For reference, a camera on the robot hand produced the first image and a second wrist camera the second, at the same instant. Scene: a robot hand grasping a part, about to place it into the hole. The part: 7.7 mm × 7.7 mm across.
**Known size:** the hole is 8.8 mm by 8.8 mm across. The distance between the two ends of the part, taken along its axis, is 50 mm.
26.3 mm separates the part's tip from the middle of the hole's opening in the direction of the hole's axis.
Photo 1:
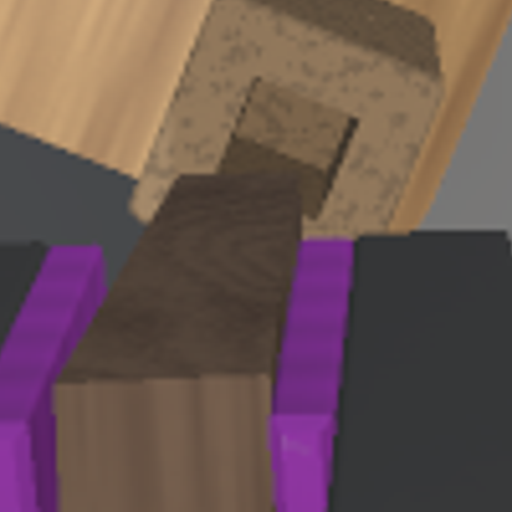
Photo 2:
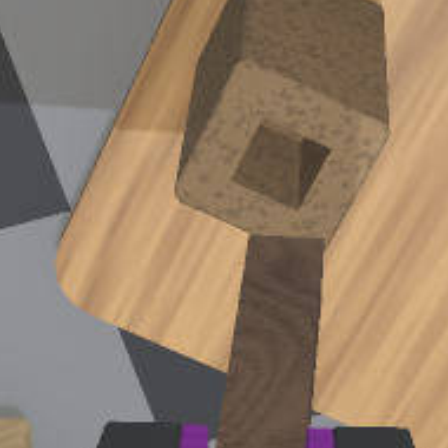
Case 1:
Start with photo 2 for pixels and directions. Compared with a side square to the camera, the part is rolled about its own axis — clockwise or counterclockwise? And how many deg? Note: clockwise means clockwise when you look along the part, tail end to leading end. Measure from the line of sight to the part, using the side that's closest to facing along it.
5 deg counterclockwise
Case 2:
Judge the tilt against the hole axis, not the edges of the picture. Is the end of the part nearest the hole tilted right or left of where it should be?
right
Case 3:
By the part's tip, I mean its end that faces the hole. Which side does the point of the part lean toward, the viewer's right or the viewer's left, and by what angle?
The viewer's right, 2°
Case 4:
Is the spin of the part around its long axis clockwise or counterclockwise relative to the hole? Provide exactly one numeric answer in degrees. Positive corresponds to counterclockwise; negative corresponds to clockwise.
+24
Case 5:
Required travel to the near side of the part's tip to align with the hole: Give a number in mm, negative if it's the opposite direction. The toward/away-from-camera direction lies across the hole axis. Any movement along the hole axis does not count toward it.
-0.4
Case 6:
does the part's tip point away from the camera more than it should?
no
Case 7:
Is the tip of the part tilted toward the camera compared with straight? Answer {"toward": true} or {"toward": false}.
{"toward": true}
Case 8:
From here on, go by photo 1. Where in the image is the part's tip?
x=240, y=233
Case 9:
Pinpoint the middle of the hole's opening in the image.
x=286, y=149
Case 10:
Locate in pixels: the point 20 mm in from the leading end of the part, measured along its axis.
x=220, y=302
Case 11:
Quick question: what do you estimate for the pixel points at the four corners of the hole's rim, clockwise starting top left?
x=255, y=75, x=360, y=119, x=317, y=221, x=212, y=179
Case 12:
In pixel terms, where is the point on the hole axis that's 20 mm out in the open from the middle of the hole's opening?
x=268, y=205
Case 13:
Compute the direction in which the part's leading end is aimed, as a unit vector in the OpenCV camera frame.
[-0.05, -0.05, 1.00]
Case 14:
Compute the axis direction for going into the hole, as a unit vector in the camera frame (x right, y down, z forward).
[-0.02, -0.11, 0.99]
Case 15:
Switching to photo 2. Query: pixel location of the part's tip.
x=285, y=269
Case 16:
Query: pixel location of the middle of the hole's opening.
x=280, y=164
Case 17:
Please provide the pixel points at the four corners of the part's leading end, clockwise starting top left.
x=248, y=234, x=324, y=238, x=321, y=302, x=248, y=298
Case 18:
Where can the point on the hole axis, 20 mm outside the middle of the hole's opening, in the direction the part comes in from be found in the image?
x=275, y=243
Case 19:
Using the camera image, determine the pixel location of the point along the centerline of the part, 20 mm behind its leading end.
x=272, y=376
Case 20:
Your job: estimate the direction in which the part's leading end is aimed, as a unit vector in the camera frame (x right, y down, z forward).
[0.07, -0.60, 0.79]
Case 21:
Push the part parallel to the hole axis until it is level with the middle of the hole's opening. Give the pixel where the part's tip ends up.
x=291, y=162
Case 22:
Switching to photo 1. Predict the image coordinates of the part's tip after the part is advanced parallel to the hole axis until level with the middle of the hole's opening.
x=270, y=154
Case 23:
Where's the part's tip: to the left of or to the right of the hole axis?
left
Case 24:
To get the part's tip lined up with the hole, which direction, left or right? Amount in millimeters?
1.3 mm right
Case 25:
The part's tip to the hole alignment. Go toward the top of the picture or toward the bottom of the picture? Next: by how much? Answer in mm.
0.4 mm up
